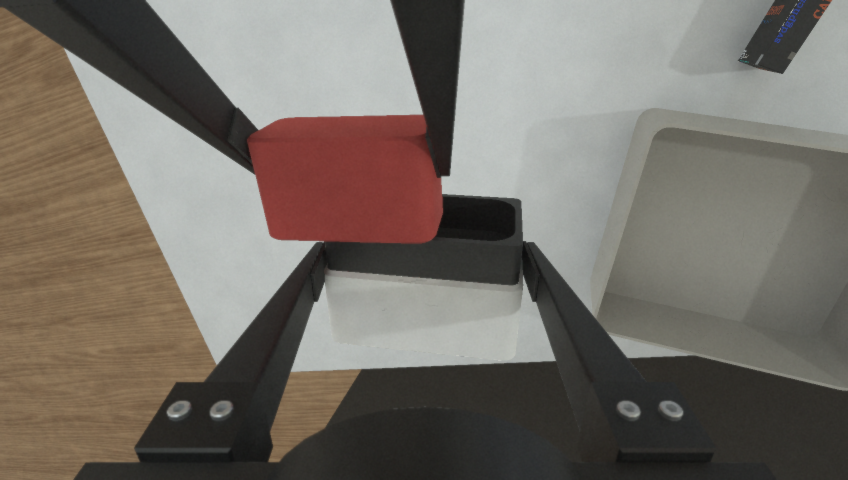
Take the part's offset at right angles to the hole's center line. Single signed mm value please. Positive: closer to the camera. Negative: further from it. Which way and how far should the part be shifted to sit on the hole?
-10
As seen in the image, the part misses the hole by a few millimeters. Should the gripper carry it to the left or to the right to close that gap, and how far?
To the right, 23 mm
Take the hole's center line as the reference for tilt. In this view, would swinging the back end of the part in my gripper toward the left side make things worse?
Yes
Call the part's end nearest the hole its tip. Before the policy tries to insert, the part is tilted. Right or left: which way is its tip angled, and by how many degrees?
Right, 3 degrees
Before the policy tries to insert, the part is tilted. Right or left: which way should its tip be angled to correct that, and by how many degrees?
Left, 3 degrees
